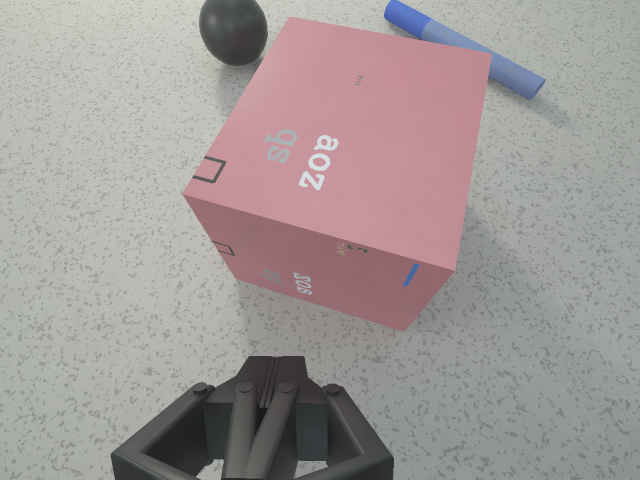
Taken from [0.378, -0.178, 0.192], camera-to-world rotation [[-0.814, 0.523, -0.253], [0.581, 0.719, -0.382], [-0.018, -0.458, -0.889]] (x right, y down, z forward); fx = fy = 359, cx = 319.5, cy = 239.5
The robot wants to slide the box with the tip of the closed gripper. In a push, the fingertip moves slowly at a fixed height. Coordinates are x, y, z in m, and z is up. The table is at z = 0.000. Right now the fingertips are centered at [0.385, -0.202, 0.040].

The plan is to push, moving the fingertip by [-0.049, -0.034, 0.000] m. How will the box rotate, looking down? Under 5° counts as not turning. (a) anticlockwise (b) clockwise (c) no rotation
c

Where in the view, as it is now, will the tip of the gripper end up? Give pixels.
[327, 252]
